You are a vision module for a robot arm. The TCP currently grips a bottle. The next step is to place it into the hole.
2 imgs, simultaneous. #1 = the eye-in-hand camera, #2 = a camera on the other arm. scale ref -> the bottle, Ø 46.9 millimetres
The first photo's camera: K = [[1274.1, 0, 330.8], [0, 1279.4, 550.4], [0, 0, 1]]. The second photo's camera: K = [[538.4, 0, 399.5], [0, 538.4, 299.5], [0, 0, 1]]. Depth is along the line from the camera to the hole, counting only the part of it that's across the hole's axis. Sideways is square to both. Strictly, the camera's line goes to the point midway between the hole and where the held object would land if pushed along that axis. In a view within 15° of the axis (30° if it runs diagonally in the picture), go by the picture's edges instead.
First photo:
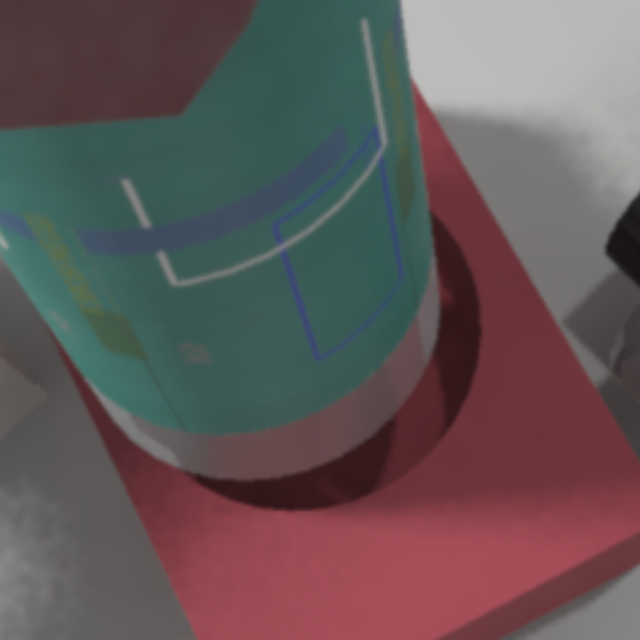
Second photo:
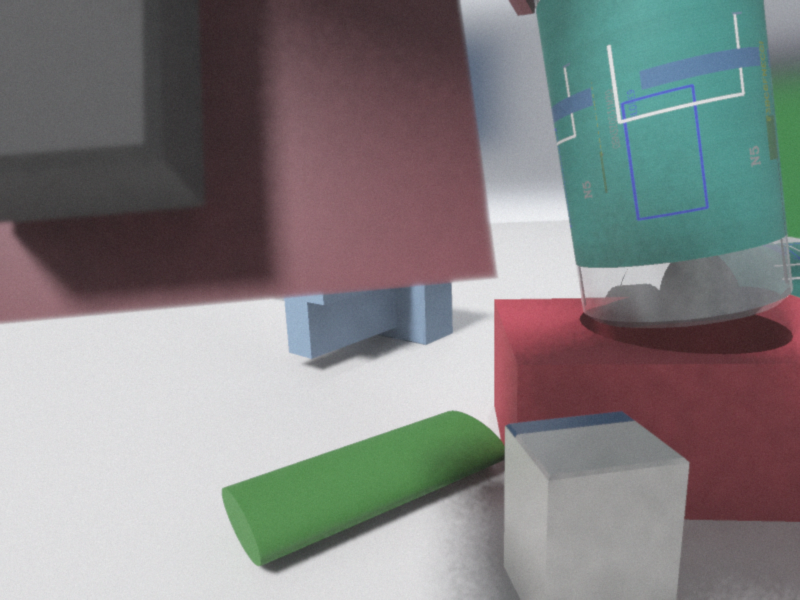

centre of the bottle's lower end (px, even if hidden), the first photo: (263, 323)
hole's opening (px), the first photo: (299, 333)
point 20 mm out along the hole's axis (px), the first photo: (271, 277)
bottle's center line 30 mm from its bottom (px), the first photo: (209, 182)
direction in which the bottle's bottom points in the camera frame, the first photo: [0.15, 0.35, 0.92]
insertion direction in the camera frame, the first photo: [0.14, 0.17, 0.97]
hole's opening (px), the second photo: (678, 323)
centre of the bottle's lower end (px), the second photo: (680, 305)
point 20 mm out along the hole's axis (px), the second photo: (684, 247)
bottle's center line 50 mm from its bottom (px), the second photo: (653, 105)
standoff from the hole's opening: 5.9 mm
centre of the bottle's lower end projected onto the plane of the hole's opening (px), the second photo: (678, 327)
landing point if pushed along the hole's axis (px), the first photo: (271, 338)
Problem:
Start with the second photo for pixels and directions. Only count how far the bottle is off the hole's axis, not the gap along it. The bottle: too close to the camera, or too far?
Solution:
Too close
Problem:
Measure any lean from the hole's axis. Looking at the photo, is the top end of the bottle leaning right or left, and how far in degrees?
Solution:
Left, 10.7°
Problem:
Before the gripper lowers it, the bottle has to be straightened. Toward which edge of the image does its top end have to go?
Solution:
Right
